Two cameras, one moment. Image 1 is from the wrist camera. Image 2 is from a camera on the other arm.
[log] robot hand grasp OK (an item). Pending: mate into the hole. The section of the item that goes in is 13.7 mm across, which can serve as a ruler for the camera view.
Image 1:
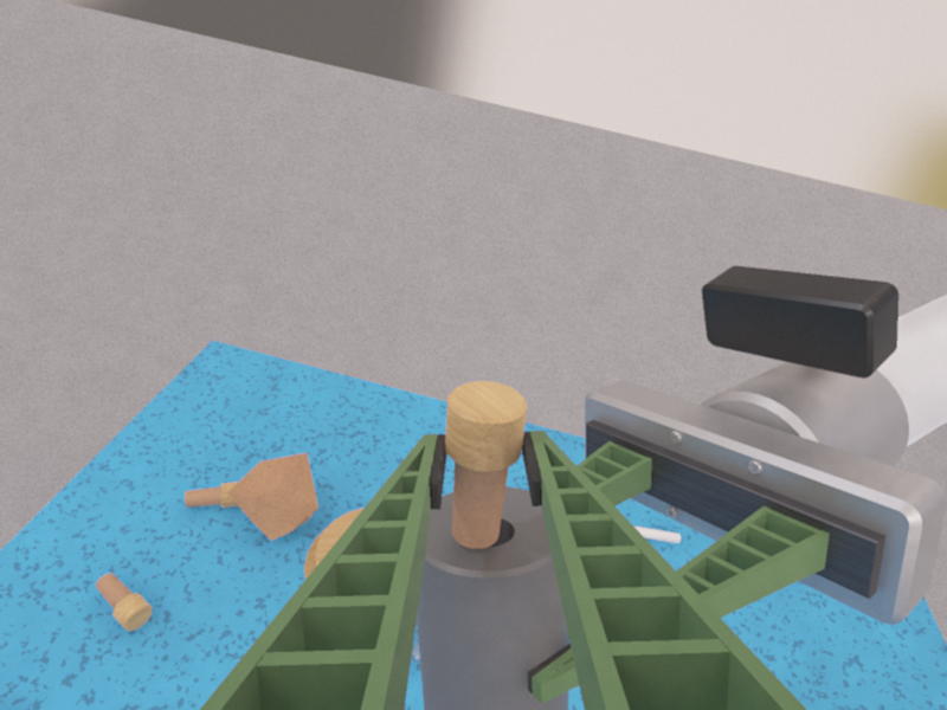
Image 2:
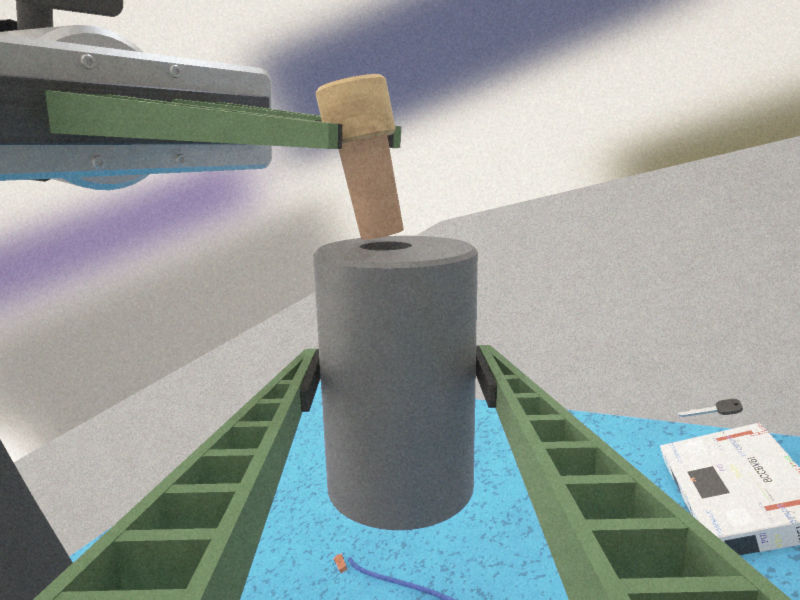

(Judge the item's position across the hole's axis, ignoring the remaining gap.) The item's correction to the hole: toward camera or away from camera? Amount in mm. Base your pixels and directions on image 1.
Away from camera, 4 mm.

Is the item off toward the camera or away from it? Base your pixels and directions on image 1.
toward

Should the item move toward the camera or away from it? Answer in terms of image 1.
away

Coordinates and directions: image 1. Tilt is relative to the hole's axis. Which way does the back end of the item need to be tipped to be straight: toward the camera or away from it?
The back end needs to be tipped away from the camera.

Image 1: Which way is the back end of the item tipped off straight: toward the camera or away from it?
The back end is tipped toward the camera.

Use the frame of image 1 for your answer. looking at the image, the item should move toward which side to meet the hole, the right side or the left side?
the right side

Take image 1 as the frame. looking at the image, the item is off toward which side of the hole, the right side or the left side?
the left side

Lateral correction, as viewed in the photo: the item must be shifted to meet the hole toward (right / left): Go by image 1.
Right

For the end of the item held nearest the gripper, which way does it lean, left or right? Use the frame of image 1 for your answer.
right
